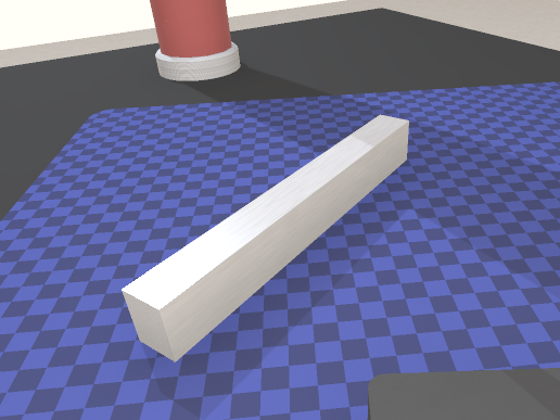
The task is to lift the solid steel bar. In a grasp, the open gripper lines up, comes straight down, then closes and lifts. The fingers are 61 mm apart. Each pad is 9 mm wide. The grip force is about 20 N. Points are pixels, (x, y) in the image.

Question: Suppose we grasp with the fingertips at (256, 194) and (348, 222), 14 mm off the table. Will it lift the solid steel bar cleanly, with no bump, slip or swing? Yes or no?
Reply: Yes
